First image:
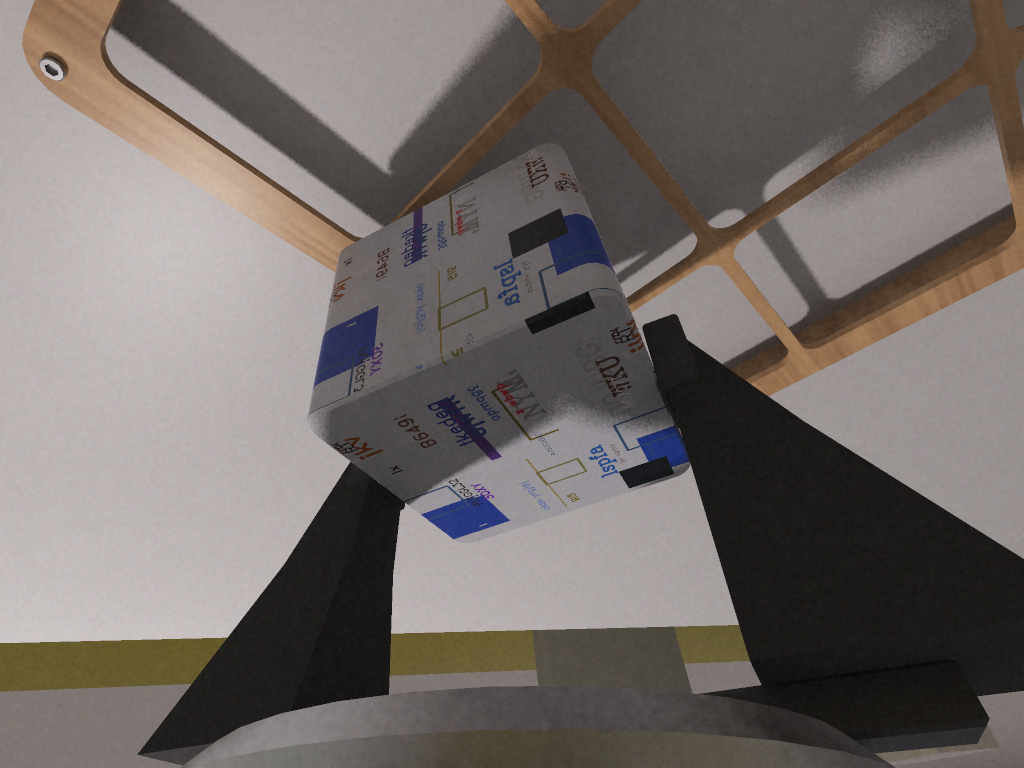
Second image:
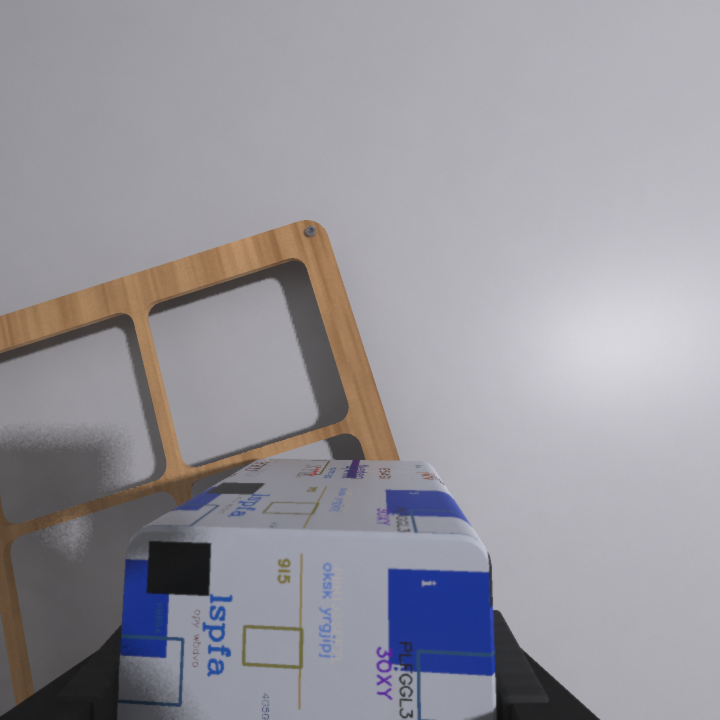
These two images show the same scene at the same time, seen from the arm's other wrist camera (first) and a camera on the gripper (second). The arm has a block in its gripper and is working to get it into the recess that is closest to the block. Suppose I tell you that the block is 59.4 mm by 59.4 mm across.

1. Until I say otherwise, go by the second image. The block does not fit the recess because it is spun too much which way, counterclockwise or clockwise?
clockwise
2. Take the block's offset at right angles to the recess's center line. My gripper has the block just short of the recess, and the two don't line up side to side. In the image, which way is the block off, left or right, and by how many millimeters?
Right, 15 mm
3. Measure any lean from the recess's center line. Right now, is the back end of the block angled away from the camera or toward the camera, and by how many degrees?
Away from the camera, 2 degrees
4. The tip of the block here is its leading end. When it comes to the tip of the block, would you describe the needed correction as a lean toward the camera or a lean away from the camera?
Away
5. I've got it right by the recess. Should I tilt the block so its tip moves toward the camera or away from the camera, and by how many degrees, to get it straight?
Tip away from the camera, 2°
